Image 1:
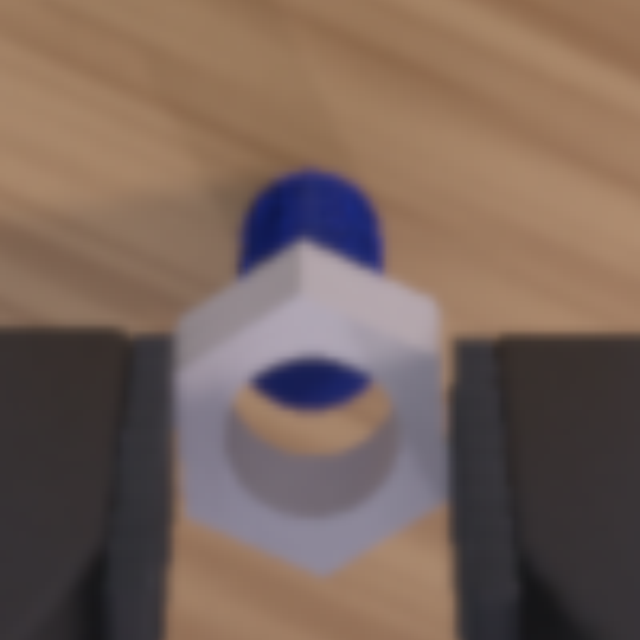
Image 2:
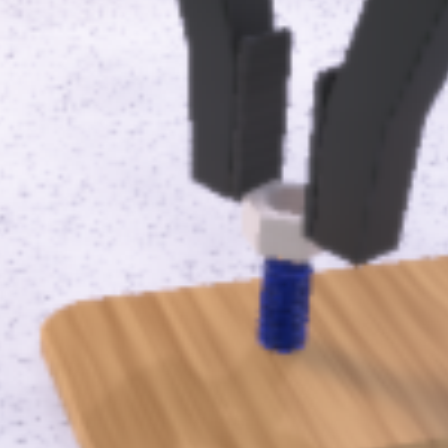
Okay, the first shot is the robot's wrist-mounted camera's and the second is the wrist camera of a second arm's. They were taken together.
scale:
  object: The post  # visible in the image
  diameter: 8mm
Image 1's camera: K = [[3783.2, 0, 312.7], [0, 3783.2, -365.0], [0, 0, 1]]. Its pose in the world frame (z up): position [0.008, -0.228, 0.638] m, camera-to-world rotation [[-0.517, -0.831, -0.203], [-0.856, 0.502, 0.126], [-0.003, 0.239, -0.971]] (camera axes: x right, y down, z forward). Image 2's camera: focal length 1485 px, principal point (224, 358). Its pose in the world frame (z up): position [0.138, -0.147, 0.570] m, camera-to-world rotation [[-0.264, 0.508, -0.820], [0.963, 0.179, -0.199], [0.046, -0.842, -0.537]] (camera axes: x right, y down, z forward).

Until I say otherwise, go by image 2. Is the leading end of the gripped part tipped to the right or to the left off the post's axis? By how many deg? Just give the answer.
0.2° left

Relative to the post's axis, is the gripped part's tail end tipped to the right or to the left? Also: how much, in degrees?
0.2° right

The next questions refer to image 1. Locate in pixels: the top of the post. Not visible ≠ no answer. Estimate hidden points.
(310, 345)

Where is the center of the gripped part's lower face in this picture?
(313, 376)

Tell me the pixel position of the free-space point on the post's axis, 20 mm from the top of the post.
(308, 529)

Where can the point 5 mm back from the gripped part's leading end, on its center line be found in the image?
(312, 420)

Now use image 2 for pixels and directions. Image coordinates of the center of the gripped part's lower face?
(288, 240)

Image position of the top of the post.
(287, 263)

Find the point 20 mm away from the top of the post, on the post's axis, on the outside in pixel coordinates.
(297, 144)

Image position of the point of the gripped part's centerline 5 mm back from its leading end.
(291, 211)

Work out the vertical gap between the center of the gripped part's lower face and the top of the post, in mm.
3.8

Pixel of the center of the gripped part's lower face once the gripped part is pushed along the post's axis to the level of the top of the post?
(286, 262)

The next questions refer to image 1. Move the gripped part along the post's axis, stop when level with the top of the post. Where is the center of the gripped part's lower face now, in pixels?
(313, 344)

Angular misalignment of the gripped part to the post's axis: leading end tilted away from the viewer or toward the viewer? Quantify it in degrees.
0.0°
